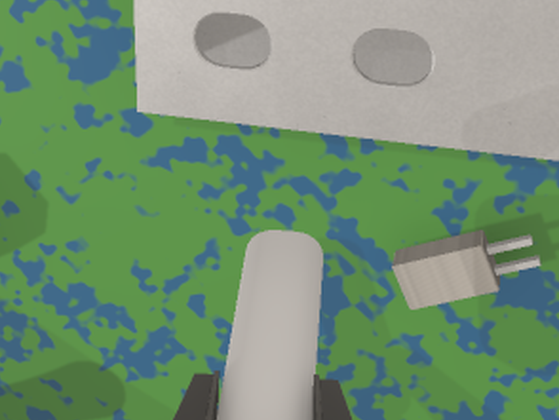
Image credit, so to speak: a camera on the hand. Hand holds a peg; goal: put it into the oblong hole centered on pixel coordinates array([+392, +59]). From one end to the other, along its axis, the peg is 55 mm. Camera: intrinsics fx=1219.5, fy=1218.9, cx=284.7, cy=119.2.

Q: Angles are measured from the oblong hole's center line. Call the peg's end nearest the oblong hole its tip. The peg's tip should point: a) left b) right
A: b
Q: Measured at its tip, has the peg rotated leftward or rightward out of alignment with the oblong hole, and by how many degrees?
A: Leftward, 7°
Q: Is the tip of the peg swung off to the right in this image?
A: No.
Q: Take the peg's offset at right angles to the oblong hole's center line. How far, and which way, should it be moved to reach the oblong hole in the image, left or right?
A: 7 mm right
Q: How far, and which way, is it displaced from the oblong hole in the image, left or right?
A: 7 mm left
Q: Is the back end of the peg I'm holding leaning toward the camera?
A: Yes.
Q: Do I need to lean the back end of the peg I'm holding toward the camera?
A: No.
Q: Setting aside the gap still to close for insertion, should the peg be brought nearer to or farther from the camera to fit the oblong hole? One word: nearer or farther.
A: nearer
